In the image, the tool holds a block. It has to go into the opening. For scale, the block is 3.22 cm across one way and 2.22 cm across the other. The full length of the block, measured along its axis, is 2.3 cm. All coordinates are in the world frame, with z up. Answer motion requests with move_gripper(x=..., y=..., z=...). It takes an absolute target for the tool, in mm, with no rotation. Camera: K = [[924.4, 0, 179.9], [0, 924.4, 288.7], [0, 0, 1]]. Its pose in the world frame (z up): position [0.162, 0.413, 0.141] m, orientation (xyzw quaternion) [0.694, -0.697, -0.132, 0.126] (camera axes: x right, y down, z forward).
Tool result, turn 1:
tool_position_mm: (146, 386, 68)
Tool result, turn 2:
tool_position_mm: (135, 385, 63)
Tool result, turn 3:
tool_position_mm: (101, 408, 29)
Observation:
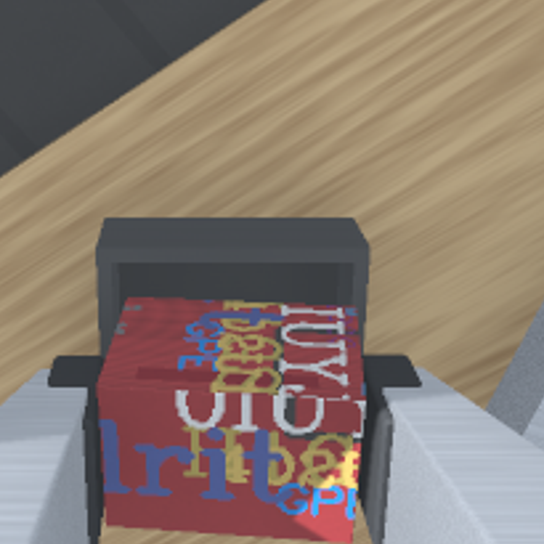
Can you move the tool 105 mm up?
move_gripper(x=101, y=408, z=134)
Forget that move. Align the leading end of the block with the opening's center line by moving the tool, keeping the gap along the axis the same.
move_gripper(x=104, y=409, z=29)
